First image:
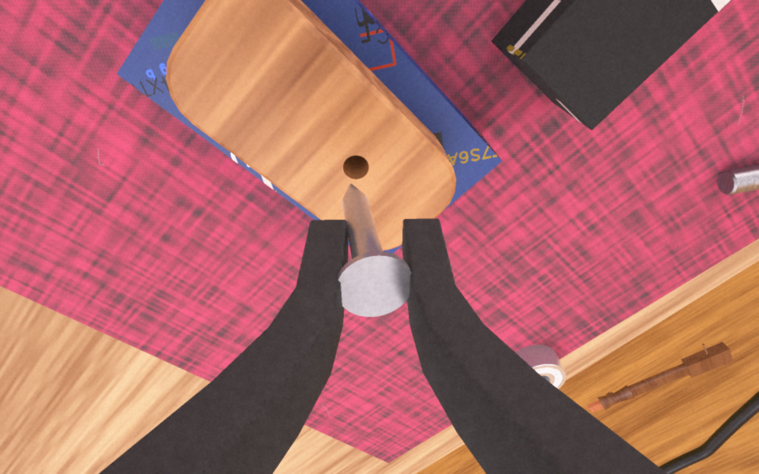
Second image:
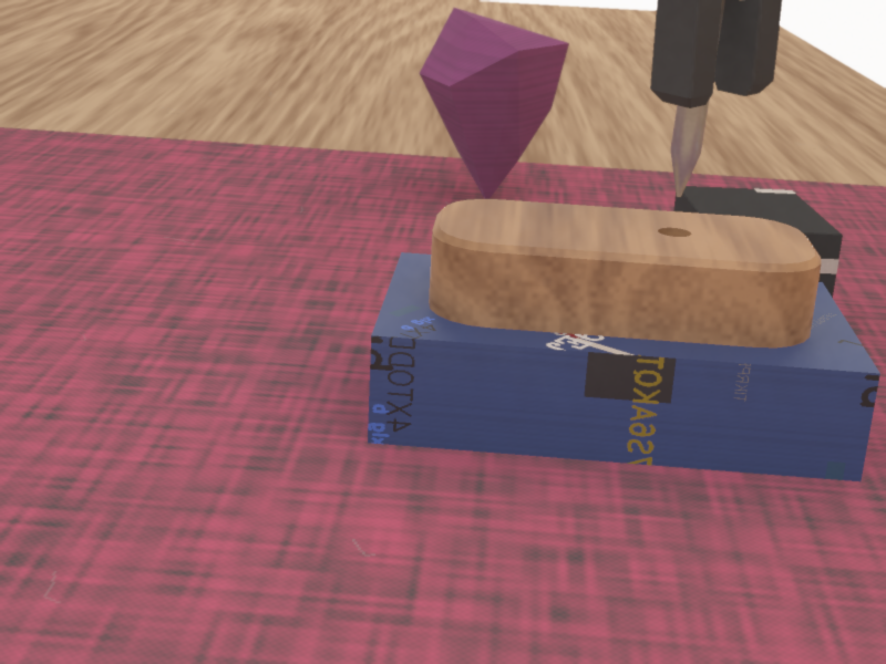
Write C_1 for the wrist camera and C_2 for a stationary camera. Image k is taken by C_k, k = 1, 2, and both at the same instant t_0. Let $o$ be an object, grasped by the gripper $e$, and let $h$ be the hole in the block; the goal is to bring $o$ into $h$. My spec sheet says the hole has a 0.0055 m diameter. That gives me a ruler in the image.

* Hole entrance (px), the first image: (355, 167)
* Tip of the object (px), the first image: (350, 185)
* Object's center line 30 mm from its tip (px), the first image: (372, 276)
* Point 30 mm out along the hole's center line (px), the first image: (361, 249)
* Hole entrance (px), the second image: (674, 232)
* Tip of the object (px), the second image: (678, 196)
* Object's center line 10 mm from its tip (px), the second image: (688, 135)
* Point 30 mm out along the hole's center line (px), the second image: (696, 48)
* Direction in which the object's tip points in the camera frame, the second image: [-0.10, 0.96, 0.28]
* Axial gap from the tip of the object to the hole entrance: 6.4 mm
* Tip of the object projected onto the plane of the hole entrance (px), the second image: (674, 234)
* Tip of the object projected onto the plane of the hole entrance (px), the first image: (350, 171)
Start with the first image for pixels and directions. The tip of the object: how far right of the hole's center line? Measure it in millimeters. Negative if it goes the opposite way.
-1.2
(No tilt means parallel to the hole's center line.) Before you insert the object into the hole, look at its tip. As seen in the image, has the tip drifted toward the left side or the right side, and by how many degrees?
The left side, 5 degrees
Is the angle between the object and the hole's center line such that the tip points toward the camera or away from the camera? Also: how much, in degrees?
Away, 1 degree
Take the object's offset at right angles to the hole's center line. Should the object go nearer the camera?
Yes
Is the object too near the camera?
No
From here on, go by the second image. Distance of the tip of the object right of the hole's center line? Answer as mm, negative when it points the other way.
0.0
